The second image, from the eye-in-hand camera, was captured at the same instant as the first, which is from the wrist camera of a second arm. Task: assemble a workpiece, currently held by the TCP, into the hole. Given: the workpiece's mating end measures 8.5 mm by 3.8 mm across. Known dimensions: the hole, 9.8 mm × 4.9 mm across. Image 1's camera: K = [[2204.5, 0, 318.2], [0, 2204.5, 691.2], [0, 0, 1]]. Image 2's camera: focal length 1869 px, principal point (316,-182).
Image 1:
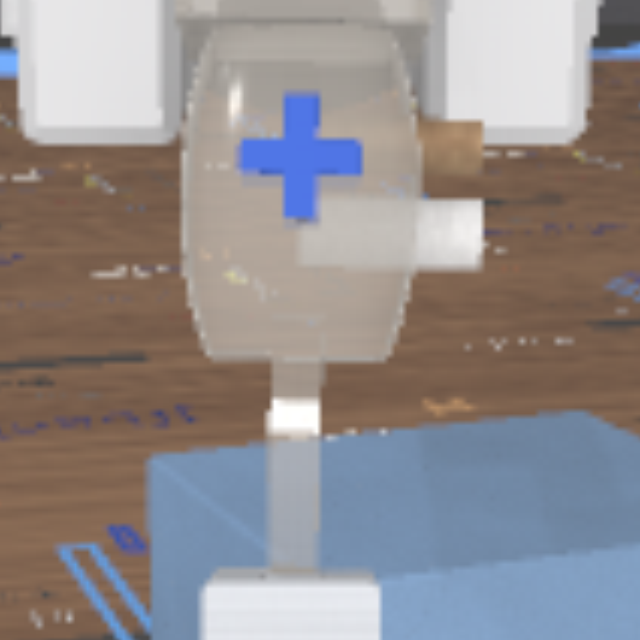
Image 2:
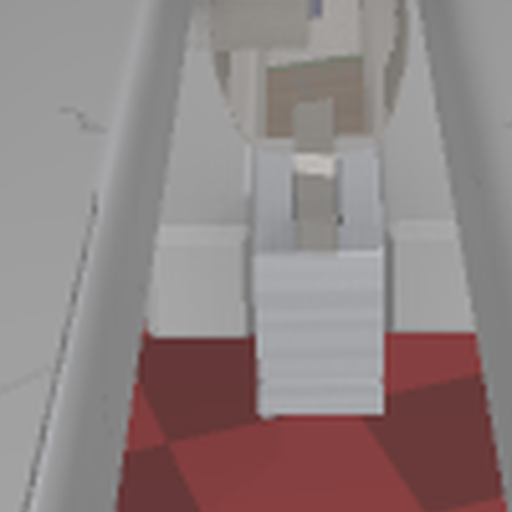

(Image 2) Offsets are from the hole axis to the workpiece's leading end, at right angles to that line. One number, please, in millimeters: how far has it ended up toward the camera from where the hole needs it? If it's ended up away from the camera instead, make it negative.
+5 mm
